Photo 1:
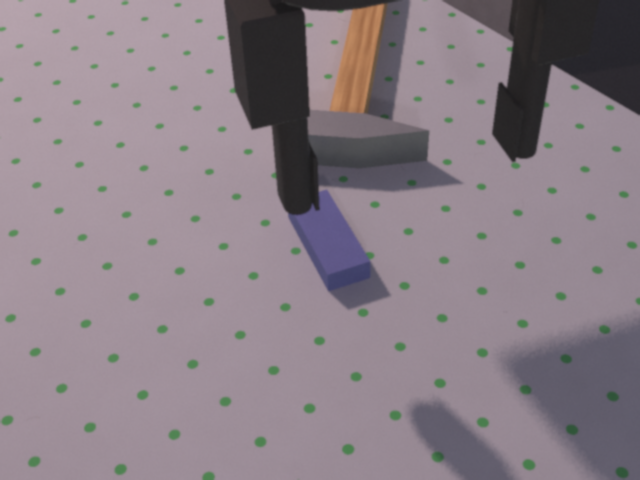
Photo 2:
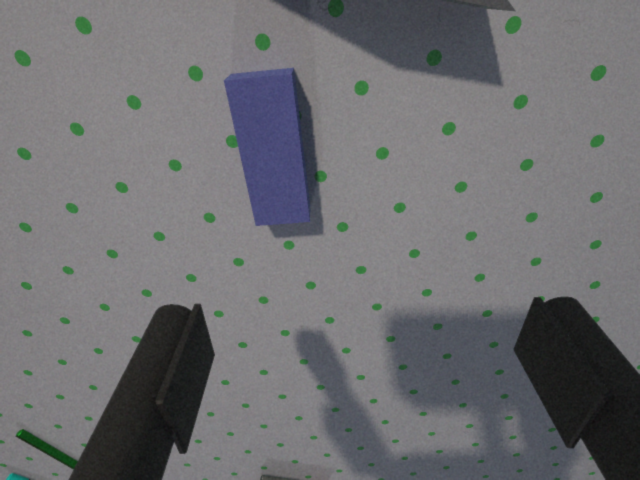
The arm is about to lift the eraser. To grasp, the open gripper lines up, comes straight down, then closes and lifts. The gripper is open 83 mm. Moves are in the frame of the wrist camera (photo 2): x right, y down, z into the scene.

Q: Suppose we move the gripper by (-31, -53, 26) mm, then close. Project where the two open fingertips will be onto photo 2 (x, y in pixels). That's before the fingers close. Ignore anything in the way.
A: (139, 152) and (387, 146)

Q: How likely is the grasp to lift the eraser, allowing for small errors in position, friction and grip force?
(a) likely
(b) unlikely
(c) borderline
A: c

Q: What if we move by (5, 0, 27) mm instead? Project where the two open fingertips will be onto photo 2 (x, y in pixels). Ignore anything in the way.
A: (248, 310) and (494, 305)
